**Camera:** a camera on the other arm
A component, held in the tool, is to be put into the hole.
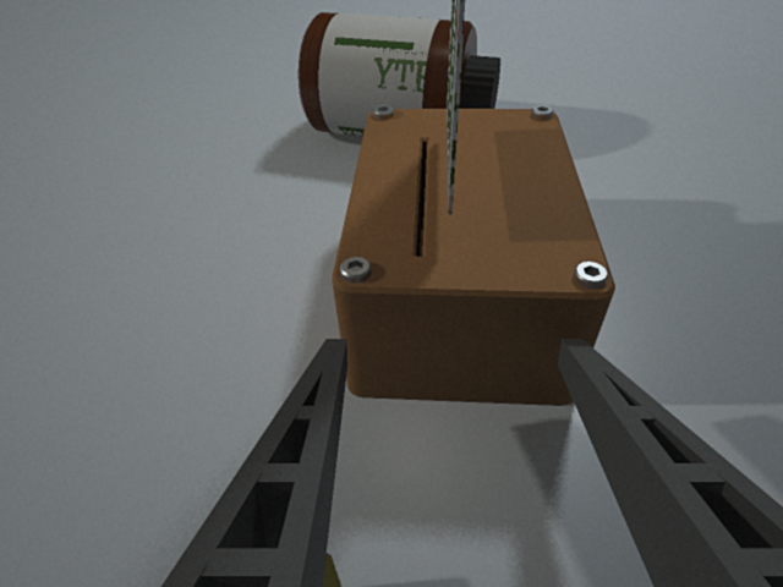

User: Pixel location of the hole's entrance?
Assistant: [422, 188]

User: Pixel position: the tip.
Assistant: [449, 153]

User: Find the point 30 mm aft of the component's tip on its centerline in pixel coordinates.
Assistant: [455, 32]

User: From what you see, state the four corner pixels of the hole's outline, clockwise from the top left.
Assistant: [422, 140], [427, 140], [422, 252], [415, 252]

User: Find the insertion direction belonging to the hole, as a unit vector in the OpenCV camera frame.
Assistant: [0.03, 0.72, 0.70]

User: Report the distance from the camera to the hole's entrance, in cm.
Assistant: 14.4 cm

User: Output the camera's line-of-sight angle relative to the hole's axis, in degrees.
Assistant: 57 deg

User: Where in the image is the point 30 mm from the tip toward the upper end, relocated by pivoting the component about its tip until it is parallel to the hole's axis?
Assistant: [455, 32]

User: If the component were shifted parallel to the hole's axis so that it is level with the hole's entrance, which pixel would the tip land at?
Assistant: [447, 181]

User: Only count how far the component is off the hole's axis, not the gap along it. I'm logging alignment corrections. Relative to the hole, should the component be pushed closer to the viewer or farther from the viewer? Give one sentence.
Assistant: It should be pushed closer to the viewer.

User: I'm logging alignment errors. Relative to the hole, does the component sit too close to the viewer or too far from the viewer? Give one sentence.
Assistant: It sits too far from the viewer.

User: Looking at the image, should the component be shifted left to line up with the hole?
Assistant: Yes

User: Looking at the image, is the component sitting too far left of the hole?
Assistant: No

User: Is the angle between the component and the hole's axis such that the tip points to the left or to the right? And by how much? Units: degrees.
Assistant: 0 deg
